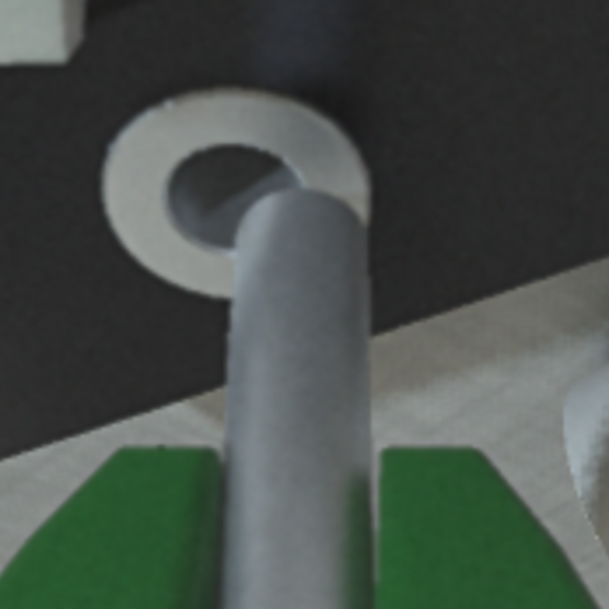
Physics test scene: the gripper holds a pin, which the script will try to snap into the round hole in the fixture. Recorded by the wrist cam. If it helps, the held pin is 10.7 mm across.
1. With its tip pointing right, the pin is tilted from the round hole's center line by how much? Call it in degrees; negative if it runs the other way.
-1
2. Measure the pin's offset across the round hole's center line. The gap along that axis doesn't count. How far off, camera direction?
2 mm too close to the camera.
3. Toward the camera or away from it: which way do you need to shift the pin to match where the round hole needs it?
Away
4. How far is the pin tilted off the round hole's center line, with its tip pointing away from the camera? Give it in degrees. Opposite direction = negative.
3
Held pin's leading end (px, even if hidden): (302, 233)
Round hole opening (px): (235, 201)
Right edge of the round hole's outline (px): (305, 208)
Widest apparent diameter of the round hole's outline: 139 px
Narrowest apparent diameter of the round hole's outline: 106 px
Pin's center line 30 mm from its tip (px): (296, 499)
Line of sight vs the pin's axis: 38°
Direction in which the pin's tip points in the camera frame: [-0.04, -0.61, 0.79]
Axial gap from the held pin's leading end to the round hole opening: 6 mm
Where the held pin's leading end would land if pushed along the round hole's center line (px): (305, 190)
